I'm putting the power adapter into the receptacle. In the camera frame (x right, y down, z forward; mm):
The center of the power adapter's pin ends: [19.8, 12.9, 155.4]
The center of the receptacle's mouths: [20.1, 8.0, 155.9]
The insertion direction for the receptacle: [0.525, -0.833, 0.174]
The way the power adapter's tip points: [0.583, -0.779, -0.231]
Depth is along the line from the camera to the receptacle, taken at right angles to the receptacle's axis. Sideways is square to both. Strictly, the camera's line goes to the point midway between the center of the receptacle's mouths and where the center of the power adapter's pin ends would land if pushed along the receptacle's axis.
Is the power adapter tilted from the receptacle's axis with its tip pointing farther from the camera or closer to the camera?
Closer
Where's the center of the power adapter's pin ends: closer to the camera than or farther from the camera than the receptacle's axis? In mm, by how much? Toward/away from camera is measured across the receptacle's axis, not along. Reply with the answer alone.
1 mm farther
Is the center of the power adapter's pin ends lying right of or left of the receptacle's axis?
Right
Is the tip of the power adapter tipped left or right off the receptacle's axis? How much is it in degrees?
7.8° right
